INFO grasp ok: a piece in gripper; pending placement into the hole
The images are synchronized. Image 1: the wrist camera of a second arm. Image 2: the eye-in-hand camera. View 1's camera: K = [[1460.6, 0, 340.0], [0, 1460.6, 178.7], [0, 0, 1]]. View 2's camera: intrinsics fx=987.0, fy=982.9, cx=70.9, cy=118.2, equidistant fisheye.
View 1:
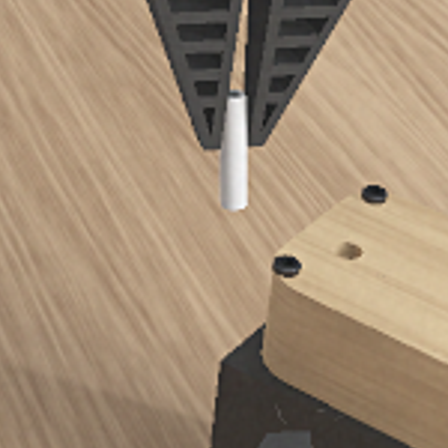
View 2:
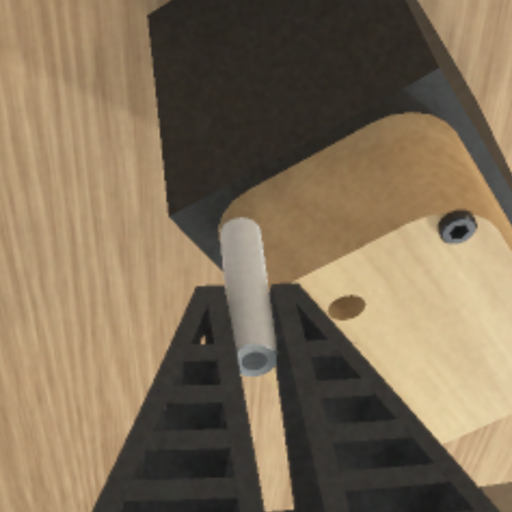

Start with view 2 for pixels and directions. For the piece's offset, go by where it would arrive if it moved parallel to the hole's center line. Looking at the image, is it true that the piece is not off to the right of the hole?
Yes
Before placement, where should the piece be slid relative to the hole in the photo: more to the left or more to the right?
It should be slid more to the right.
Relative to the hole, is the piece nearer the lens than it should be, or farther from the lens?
Nearer
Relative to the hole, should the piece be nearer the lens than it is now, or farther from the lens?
Farther
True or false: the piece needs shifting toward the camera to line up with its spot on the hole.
False
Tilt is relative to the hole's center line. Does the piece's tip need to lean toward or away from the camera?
It needs to lean toward the camera.
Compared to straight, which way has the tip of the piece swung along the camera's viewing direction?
Away from the camera
